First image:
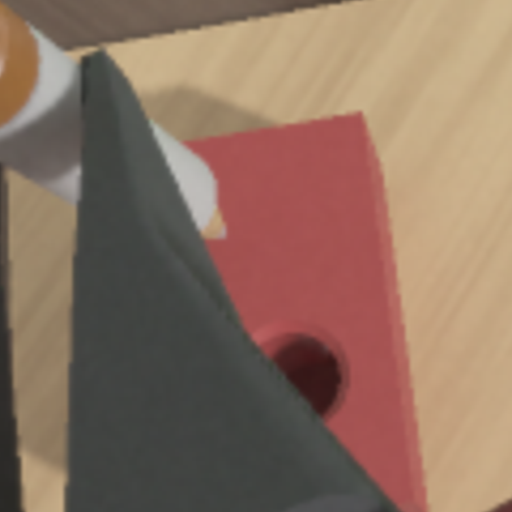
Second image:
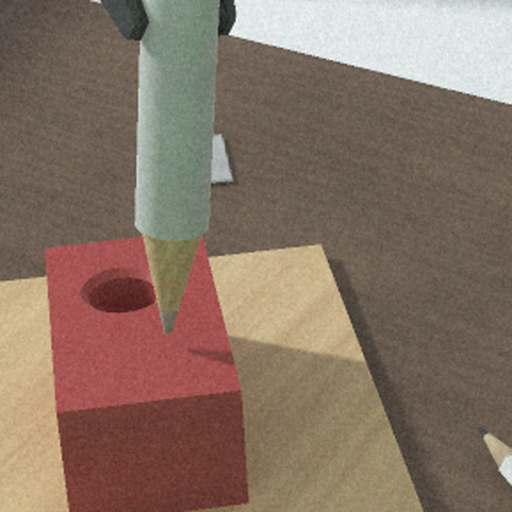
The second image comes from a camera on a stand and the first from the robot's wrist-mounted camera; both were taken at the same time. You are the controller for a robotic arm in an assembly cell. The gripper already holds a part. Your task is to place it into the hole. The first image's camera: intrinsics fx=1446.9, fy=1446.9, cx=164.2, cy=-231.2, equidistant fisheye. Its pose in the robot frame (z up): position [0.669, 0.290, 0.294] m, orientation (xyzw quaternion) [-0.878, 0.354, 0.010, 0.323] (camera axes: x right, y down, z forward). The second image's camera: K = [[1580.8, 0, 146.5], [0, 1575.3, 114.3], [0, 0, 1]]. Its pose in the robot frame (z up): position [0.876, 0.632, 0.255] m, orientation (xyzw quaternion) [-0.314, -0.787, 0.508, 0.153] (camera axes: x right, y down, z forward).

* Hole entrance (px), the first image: (289, 378)
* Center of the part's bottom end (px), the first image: (222, 234)
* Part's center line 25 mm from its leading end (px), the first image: (175, 203)
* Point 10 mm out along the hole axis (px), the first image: (279, 367)
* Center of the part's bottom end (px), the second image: (168, 333)
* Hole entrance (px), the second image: (122, 289)
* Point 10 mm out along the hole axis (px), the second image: (119, 256)
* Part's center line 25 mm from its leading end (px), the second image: (171, 240)
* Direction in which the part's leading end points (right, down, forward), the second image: [-0.03, 0.93, 0.38]
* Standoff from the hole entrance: 3.8 mm
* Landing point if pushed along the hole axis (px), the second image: (169, 346)
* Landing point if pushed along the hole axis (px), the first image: (226, 239)

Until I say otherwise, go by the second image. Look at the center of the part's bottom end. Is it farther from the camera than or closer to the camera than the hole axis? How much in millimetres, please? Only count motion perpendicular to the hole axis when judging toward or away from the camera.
27.6 mm closer

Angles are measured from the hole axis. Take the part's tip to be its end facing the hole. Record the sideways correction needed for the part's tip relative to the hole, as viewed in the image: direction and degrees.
Right, 6.3°

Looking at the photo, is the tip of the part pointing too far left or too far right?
It's pointing too far left.

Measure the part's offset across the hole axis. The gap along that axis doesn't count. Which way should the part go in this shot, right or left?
It should go left.

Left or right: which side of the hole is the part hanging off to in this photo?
right

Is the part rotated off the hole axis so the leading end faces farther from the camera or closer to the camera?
Closer

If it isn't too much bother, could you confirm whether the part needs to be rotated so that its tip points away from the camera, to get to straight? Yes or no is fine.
Yes

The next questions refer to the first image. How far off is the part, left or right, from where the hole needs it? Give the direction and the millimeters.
11.0 mm left

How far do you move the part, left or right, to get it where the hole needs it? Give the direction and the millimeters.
11.0 mm right
